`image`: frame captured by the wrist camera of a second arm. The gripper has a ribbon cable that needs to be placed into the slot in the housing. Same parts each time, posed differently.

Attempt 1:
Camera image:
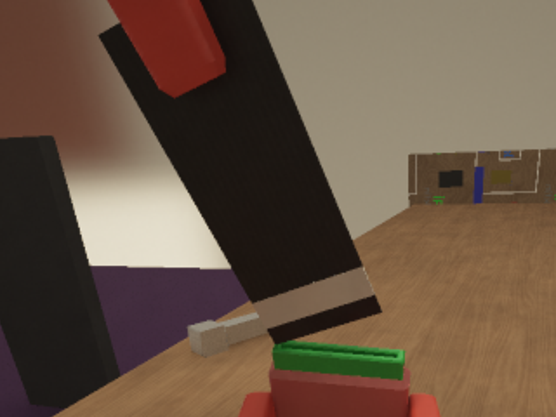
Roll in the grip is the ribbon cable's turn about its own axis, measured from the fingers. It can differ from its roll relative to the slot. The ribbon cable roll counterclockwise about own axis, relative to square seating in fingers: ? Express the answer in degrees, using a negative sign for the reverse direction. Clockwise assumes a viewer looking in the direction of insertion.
0
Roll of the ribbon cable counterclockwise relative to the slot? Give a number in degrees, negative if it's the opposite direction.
3
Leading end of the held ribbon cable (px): [327, 328]
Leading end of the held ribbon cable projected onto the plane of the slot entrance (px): [328, 347]

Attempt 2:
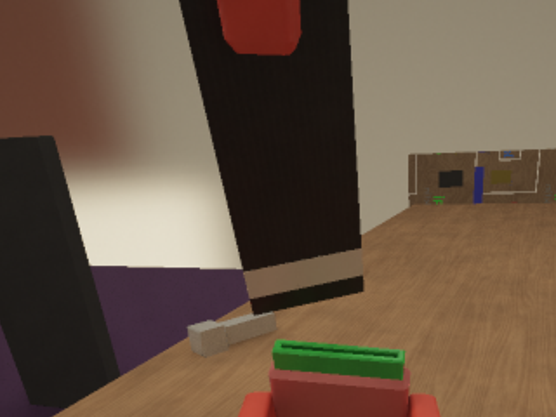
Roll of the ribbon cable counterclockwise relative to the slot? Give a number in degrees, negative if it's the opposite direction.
25
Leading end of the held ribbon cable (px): [309, 303]
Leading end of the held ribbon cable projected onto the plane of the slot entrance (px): [311, 325]

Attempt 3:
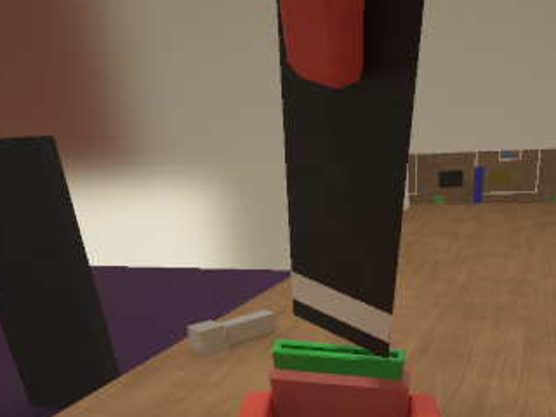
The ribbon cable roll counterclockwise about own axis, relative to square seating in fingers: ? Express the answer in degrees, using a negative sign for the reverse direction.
8
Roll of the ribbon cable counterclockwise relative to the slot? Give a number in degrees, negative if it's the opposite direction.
-29
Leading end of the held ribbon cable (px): [338, 335]
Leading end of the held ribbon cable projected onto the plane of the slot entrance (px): [339, 350]

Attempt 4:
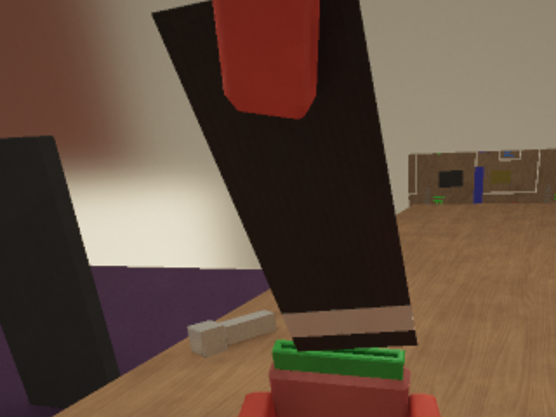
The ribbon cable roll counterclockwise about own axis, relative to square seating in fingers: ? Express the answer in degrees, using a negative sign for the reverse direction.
-1
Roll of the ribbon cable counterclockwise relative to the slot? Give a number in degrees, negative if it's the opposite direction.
0
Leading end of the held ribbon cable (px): [356, 347]
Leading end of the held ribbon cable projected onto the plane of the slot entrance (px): [356, 367]

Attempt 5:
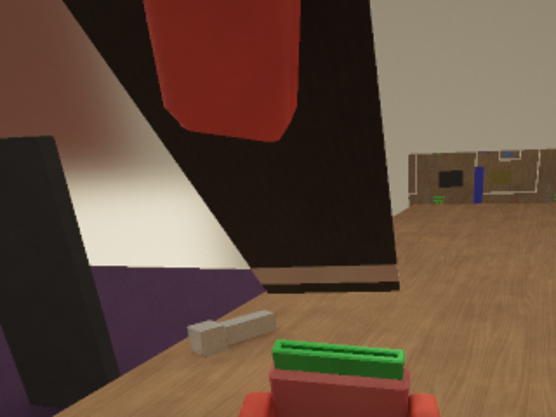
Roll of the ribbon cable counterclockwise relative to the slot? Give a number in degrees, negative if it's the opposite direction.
4
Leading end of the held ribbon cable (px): [333, 291]
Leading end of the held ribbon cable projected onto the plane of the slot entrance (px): [336, 362]

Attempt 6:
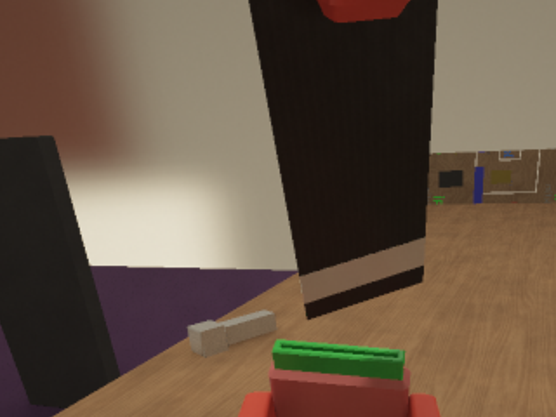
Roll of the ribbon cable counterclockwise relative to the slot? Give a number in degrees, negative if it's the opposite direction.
30
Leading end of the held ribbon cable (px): [366, 300]
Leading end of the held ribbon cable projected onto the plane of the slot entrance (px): [365, 351]

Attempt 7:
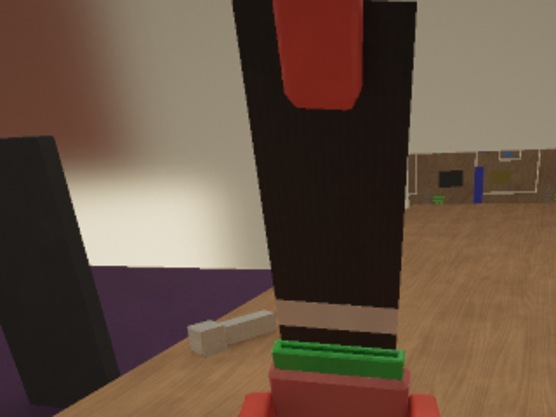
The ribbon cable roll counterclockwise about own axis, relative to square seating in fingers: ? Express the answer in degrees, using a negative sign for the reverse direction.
0
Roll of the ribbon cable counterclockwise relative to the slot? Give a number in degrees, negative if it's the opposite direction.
0
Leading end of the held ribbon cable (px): [338, 344]
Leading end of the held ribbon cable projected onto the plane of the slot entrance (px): [338, 349]

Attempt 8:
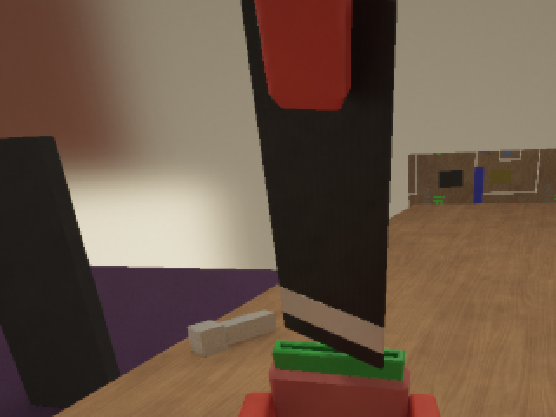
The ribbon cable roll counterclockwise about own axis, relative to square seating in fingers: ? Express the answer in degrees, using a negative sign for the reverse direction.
-26
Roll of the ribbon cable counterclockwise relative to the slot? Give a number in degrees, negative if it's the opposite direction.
-26
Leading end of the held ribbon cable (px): [332, 347]
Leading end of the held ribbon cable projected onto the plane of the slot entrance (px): [332, 358]
